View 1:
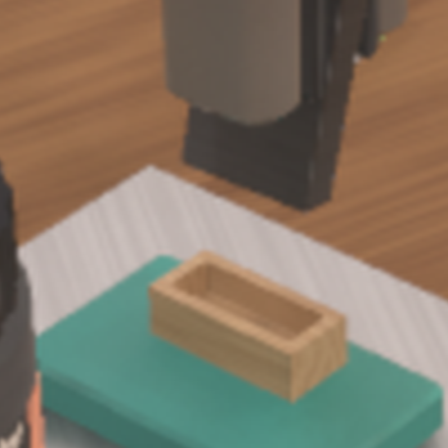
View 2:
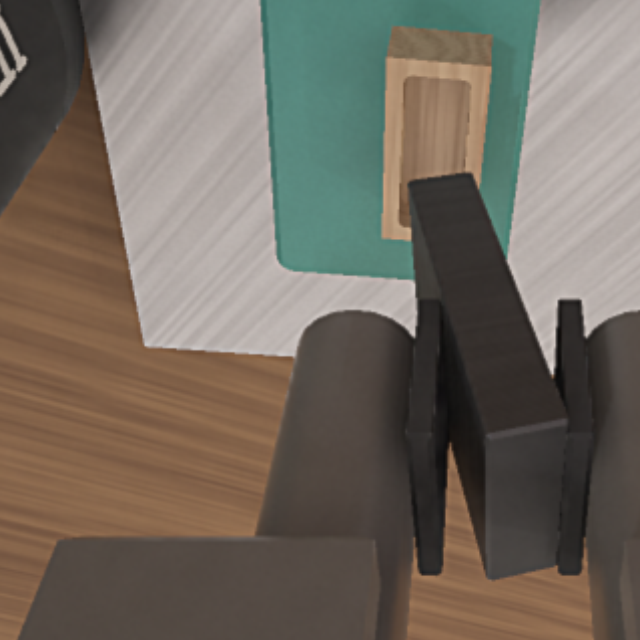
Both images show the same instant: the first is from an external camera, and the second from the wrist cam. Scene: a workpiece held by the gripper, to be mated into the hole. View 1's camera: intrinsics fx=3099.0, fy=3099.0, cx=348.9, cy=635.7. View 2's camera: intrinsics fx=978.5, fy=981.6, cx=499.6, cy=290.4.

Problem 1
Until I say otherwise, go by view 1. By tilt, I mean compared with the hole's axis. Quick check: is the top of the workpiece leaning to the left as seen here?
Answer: No.

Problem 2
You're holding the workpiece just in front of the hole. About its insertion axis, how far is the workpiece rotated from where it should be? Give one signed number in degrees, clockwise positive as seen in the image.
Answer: -6°

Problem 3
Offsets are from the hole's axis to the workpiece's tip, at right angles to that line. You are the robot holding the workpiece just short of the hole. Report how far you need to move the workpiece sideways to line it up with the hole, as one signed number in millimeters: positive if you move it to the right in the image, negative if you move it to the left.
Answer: -1.4 mm

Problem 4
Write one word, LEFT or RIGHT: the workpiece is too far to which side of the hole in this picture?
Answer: RIGHT

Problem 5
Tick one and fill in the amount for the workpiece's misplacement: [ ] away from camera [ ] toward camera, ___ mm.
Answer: Away from camera, 1.5 mm

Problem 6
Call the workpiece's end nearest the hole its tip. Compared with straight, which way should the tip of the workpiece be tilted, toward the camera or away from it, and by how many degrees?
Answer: Away from the camera, 10°

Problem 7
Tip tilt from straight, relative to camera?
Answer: 10° toward the camera.

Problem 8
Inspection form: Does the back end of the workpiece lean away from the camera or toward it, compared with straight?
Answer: The back end leans 10° away from the camera.
